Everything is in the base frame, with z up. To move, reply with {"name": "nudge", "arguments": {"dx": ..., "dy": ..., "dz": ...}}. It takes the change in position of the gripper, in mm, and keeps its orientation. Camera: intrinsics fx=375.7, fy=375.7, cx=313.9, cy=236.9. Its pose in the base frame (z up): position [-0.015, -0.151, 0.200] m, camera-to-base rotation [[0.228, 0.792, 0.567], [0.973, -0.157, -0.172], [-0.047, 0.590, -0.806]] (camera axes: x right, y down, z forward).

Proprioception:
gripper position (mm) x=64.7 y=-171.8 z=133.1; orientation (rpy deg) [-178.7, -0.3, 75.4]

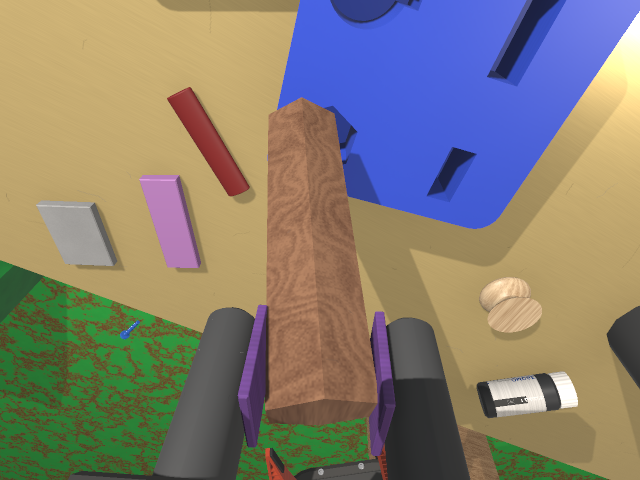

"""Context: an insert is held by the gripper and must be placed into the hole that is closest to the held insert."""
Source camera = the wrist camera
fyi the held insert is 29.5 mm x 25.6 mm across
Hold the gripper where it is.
{"name": "nudge", "arguments": {"dx": 0.0, "dy": 0.0, "dz": 0.0}}
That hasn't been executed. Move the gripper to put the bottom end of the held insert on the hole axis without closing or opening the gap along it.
{"name": "nudge", "arguments": {"dx": 12.1, "dy": 5.5, "dz": 0.0}}
